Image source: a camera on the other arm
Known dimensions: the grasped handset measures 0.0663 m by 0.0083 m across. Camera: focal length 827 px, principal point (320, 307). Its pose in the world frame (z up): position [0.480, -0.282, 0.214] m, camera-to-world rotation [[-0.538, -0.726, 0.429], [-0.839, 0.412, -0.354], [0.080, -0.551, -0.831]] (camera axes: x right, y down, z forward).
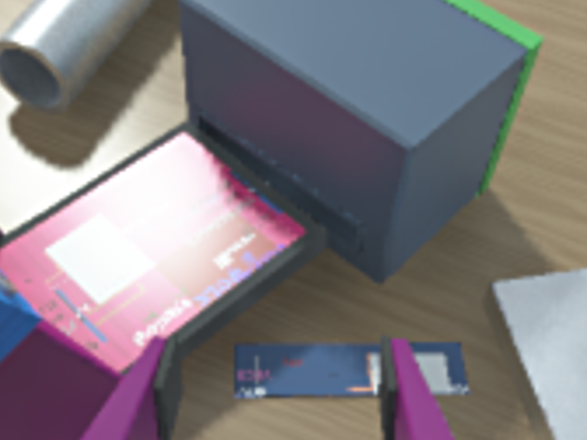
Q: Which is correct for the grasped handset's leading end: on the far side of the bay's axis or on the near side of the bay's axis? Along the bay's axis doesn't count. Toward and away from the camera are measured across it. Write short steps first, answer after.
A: Tip at (255, 180), bay at (273, 179)
Gap along the axis ≈ 3.3 mm
Pushed straight in, it lands at (262, 175)
Its miss has a component of 6.6 px to the far side
Scale that way ≈ 1.59 px/mm
Offset = 6.6 / 1.59 = 4.2 mm
Final answer: far side
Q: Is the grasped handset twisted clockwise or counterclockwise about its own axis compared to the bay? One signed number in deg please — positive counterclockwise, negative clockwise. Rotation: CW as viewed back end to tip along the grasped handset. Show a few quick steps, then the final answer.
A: Across its tip, its midline runs from (190, 128) to (327, 237)
Matched to the bay, that would run from (189, 124) to (326, 242)
So it's rolled about 4° counterclockwise
Final answer: 4
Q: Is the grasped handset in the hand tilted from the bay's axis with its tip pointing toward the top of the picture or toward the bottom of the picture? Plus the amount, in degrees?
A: 2° down
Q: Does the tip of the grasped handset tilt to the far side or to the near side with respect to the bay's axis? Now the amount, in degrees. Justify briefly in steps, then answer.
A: If it were straight, the grasped handset would be seen about 60° from end-on
It's seen about 66° from end-on
Its back end leans 66 - 60 = 6° to the far side, so its tip points to the near side
Final answer: 6° to the near side
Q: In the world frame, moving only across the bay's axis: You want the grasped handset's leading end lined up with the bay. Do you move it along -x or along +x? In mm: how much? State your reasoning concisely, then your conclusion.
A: Move toward the bottom of the picture ≈ 3.2 mm, along [-0.82, -0.24, -0.52]
Move to the far side ≈ -4.1 mm, along [0.49, 0.15, -0.86]
x: 3.2 × -0.82 + -4.1 × 0.49 = -4.6 mm
Final answer: 4.6 mm -x
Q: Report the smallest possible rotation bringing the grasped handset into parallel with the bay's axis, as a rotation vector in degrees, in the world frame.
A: [3, 1, 5]
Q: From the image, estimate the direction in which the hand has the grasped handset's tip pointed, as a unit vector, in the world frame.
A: [0.20, -0.98, 0.06]
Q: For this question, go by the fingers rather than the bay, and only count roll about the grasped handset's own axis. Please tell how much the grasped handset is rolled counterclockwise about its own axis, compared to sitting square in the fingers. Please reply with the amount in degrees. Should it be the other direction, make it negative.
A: 5
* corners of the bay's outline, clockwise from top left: (198, 114), (357, 228), (353, 247), (199, 135)
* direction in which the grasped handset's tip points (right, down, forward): [0.72, -0.58, 0.39]
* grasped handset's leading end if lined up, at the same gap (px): (266, 184)
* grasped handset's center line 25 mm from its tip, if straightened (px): (198, 223)
